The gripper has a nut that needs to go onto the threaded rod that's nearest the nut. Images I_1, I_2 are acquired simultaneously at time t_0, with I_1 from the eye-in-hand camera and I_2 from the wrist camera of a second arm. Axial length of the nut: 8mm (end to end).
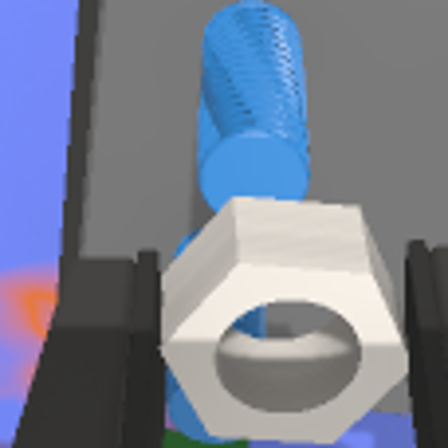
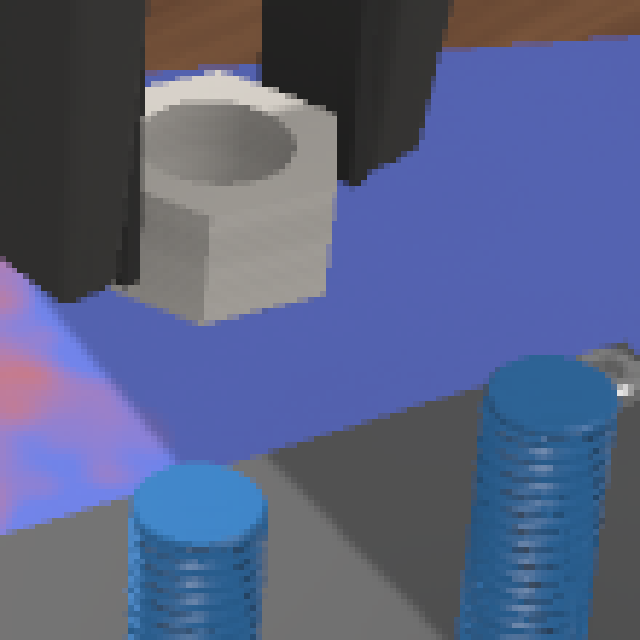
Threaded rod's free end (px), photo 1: [253, 181]
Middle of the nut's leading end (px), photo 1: [279, 286]
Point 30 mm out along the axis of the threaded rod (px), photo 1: [256, 412]
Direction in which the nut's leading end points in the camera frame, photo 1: [-0.09, -0.64, 0.76]
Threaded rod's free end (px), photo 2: [198, 502]
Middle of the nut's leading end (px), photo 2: [205, 251]
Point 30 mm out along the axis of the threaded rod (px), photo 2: [214, 136]
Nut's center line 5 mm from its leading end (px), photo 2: [211, 187]
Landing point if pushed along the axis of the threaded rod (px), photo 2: [196, 473]
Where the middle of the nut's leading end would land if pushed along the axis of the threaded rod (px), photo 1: [275, 153]
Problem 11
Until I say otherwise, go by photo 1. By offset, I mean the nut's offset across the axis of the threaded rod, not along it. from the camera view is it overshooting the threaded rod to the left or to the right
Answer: to the right
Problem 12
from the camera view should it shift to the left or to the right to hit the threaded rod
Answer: to the left
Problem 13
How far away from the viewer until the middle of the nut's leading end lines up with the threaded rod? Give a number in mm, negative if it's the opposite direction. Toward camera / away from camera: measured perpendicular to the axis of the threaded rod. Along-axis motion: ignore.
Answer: 2.7
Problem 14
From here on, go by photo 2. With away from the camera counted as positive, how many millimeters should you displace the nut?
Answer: -3.3 mm
